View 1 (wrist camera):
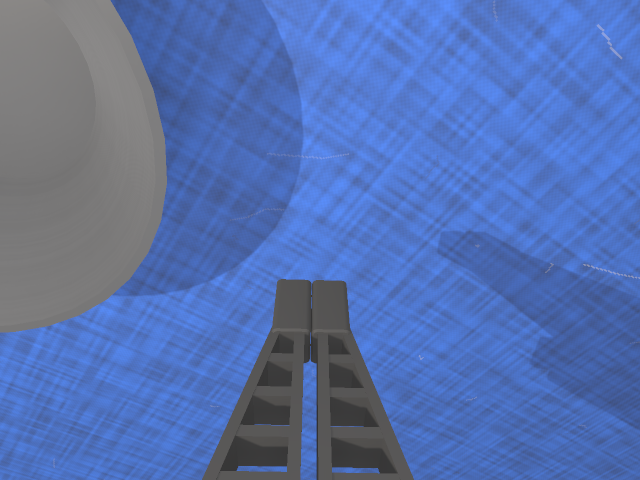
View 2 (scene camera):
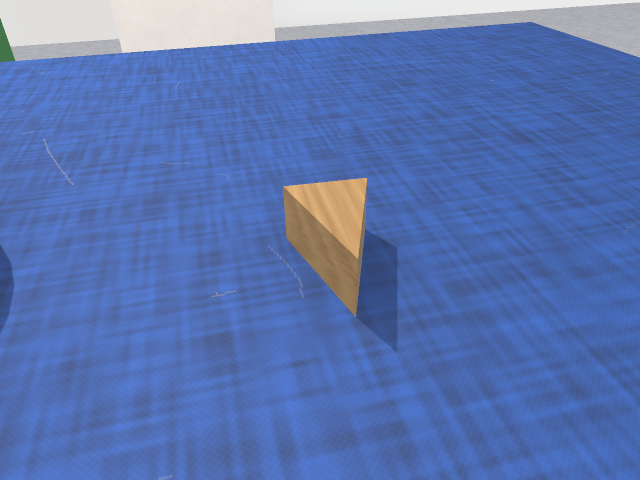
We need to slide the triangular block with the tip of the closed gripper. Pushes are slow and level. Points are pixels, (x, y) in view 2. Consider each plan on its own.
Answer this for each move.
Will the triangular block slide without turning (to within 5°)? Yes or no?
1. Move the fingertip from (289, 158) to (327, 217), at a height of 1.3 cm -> Yes
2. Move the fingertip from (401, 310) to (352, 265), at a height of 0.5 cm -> No
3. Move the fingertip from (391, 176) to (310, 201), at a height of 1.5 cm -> No
